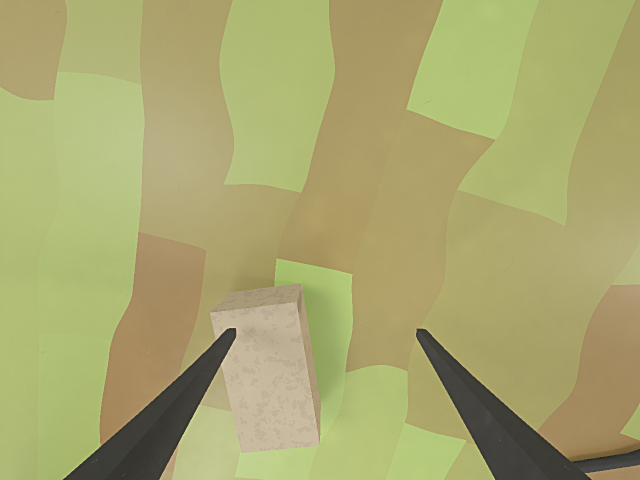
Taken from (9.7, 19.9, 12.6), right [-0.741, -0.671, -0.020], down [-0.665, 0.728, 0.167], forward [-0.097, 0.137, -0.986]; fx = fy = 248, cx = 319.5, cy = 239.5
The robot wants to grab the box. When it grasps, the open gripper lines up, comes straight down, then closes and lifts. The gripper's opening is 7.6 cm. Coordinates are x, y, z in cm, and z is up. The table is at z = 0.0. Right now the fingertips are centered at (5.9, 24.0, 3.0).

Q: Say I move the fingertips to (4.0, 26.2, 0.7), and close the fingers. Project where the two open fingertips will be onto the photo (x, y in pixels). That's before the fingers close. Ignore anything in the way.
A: (253, 359) and (396, 360)

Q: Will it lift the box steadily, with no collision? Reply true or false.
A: false
